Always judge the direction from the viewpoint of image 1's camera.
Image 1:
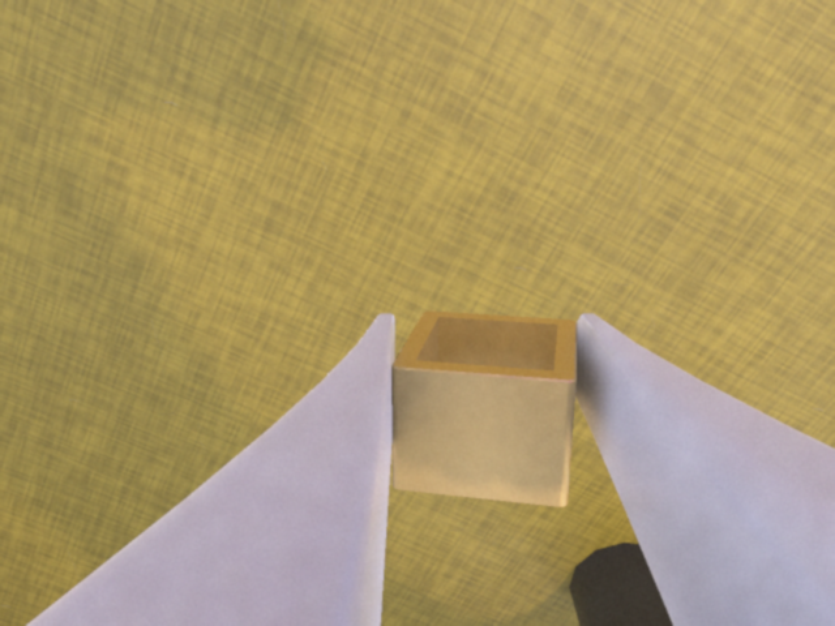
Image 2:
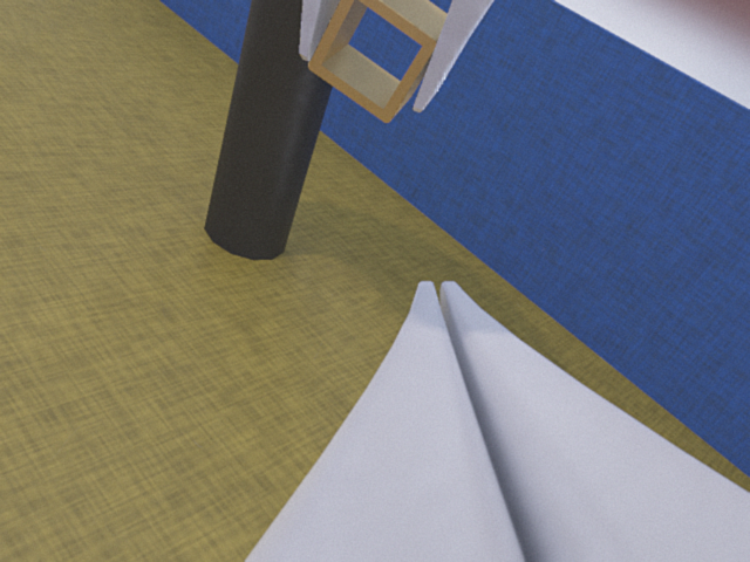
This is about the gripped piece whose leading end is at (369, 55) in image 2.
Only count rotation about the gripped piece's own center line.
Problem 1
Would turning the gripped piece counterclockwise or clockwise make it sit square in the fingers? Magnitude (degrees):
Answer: Counterclockwise, 11 deg
